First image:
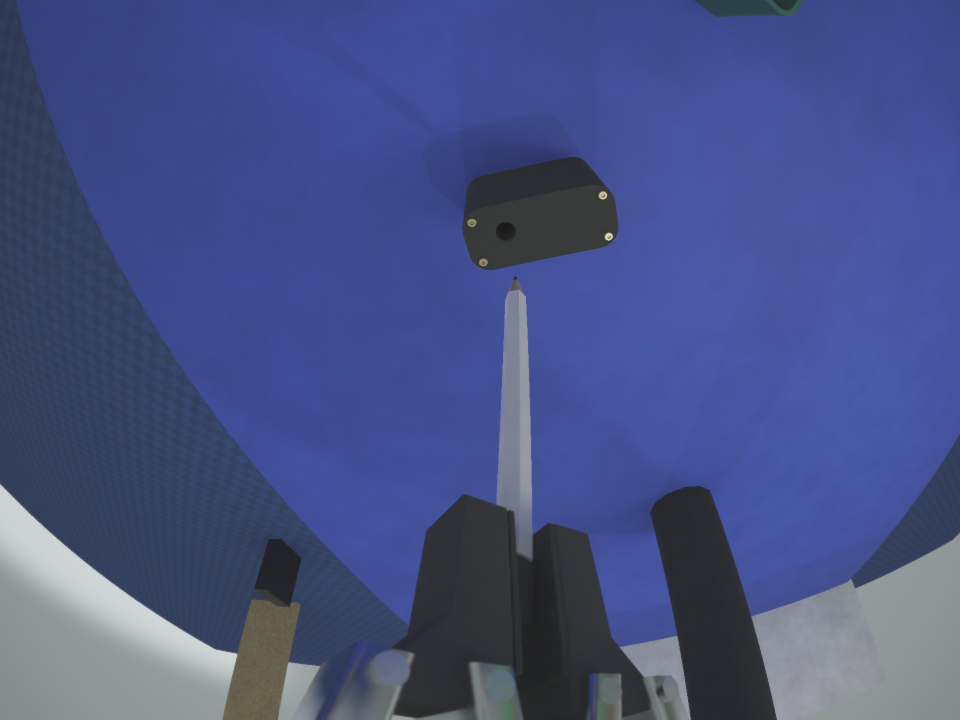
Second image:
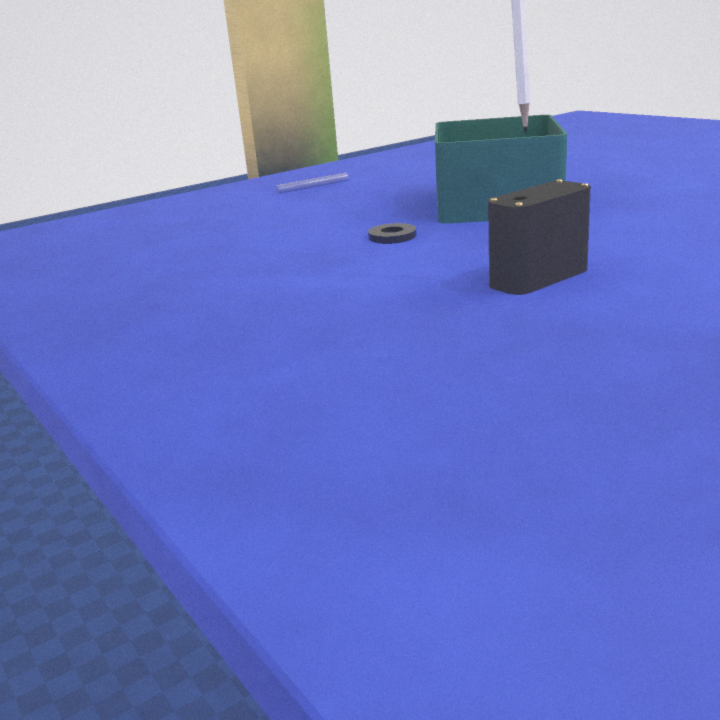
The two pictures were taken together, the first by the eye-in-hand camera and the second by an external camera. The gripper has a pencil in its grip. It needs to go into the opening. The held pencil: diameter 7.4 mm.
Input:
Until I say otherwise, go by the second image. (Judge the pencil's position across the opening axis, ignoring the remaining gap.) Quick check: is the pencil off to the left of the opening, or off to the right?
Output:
It's off to the right.

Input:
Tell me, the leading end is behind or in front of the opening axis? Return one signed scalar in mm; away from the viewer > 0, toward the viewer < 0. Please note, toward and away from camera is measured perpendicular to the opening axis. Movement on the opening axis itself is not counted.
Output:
-1.3

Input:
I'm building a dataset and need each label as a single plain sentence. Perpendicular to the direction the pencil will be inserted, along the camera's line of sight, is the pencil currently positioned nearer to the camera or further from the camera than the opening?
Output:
It is positioned nearer to the camera.

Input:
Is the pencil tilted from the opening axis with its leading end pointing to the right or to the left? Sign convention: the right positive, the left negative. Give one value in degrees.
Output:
+4

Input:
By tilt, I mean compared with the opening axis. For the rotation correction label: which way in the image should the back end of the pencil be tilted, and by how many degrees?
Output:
Right, 4°
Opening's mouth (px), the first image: (505, 231)
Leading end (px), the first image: (515, 276)
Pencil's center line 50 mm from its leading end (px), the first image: (515, 351)
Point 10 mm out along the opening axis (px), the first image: (506, 240)
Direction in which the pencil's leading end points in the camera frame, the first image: [0.06, -0.59, 0.81]
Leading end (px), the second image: (525, 133)
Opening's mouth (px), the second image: (519, 197)
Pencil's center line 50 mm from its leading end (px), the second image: (520, 43)
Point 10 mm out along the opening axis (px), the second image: (519, 181)
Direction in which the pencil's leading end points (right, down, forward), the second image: [0.14, 0.91, 0.40]
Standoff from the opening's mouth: 38.2 mm
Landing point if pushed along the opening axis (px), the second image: (525, 198)
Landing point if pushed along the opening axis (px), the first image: (510, 238)

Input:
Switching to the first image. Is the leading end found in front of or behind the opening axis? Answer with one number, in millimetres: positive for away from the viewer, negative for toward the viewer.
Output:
+3.4

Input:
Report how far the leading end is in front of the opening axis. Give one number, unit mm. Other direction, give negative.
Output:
-3.4

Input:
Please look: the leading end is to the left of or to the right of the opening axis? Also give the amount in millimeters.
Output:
Right, 2.0 mm

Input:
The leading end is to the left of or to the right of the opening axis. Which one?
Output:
Right
